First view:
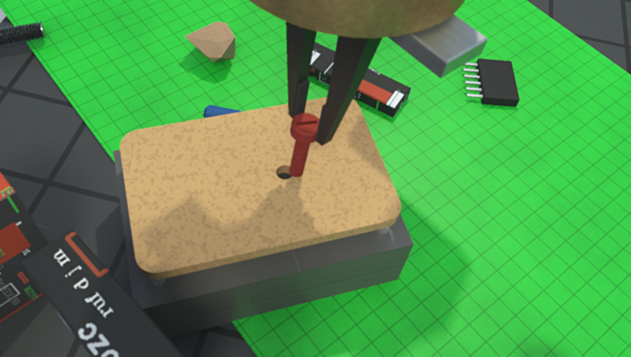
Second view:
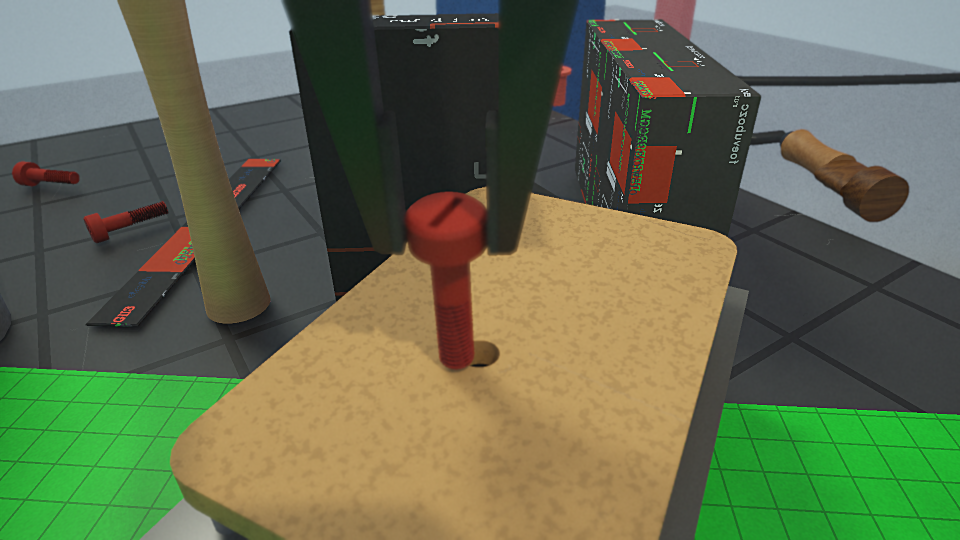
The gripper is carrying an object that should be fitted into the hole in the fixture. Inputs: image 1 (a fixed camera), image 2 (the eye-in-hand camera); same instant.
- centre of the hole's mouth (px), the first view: [284, 172]
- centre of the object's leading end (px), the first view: [296, 172]
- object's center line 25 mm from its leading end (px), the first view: [305, 130]
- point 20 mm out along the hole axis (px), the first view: [286, 142]
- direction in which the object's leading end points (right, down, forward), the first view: [-0.16, 0.61, 0.77]
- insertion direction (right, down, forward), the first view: [-0.08, 0.56, 0.82]
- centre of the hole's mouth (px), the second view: [479, 353]
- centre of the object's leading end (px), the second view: [456, 356]
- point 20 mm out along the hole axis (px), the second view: [477, 255]
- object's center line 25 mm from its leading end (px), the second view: [447, 236]
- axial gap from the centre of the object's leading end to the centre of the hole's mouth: 1.7 mm
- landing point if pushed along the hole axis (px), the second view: [457, 364]
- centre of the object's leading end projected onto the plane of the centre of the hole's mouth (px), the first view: [295, 174]
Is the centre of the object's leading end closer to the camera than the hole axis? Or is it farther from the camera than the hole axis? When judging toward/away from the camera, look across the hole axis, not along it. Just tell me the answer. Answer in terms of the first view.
closer
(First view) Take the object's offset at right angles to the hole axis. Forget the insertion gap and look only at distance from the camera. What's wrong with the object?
Too close to the camera.
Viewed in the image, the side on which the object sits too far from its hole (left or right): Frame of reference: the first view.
Right
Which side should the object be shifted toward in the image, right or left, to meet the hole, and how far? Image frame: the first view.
Left, 4.6 mm
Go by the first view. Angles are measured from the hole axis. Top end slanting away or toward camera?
away
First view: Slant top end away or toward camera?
toward
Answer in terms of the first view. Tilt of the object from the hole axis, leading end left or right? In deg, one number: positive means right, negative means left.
-5
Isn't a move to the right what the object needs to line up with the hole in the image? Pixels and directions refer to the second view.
Yes
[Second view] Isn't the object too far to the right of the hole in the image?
No
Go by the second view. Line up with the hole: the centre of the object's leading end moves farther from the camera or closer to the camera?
farther
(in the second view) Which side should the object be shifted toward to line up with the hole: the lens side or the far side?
the far side
